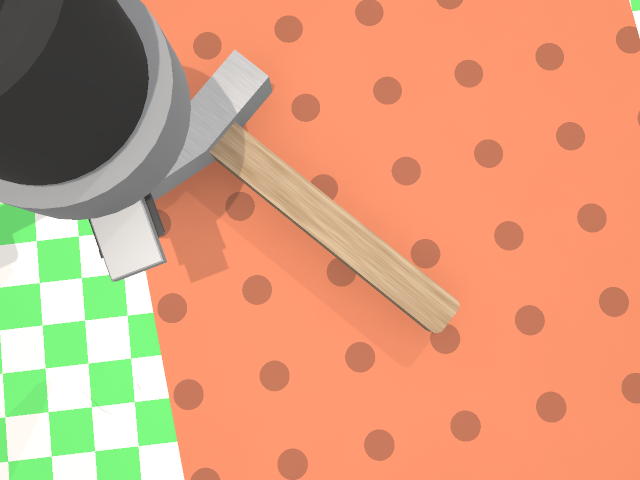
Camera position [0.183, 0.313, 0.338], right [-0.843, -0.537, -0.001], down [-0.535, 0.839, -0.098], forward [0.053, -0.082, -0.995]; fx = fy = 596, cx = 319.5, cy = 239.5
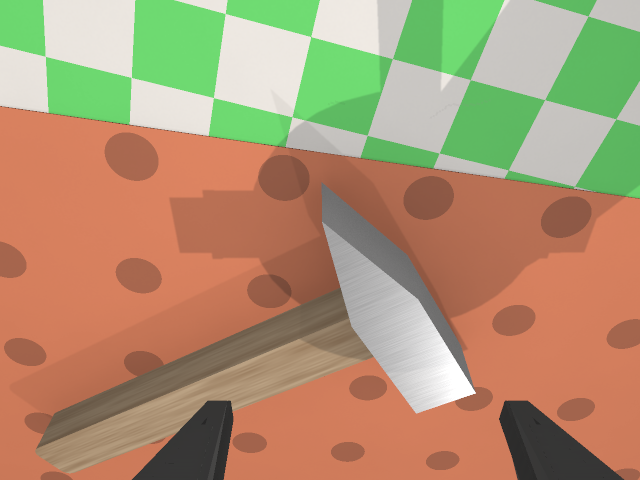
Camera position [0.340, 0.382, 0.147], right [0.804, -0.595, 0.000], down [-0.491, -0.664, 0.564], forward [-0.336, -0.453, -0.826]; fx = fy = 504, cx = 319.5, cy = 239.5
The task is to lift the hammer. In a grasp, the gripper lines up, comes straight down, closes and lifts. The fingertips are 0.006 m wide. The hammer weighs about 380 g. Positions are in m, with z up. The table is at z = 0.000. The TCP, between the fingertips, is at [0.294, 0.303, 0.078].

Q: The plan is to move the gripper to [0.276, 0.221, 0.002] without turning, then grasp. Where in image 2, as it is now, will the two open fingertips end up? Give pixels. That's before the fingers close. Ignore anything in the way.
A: [355, 373] and [492, 373]

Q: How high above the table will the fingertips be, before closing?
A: 0.002 m

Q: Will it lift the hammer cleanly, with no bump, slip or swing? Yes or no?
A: No
